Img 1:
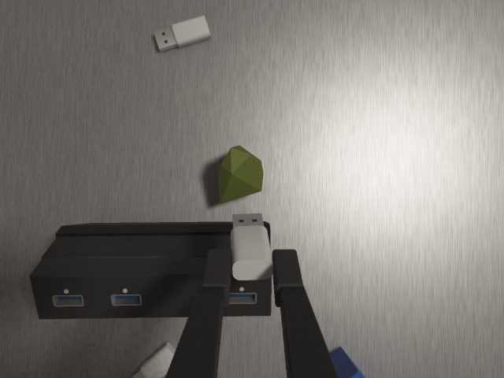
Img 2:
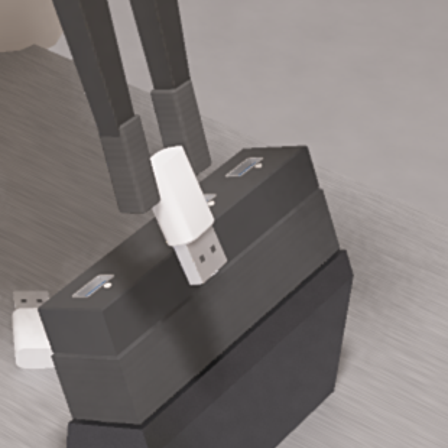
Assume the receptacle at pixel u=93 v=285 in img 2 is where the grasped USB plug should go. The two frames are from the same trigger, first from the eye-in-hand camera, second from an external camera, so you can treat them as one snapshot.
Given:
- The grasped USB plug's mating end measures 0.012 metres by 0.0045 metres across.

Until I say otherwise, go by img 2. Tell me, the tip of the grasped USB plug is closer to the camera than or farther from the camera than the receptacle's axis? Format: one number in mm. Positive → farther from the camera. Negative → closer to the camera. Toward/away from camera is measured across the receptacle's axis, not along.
-31
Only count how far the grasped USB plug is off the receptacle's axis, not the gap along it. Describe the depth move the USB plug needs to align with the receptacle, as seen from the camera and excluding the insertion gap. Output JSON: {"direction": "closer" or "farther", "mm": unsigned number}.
{"direction": "farther", "mm": 31}
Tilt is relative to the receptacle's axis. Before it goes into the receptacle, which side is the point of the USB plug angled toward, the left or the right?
It's angled toward the right.
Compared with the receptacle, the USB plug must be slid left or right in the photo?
Left
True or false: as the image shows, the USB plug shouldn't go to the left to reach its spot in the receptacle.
False
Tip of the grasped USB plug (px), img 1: (247, 218)
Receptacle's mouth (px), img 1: (241, 298)
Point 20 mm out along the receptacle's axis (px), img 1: (241, 327)
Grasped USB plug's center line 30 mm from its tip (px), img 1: (252, 263)
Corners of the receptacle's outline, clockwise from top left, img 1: (228, 294), (255, 293), (255, 302), (228, 302)
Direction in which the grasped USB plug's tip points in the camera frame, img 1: [-0.07, -0.47, 0.88]
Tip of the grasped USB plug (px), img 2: (209, 273)
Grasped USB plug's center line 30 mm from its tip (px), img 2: (164, 172)
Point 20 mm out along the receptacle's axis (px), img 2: (71, 222)
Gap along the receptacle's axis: 6 mm
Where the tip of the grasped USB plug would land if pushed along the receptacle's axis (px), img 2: (215, 292)
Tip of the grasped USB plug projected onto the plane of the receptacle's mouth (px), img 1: (246, 212)
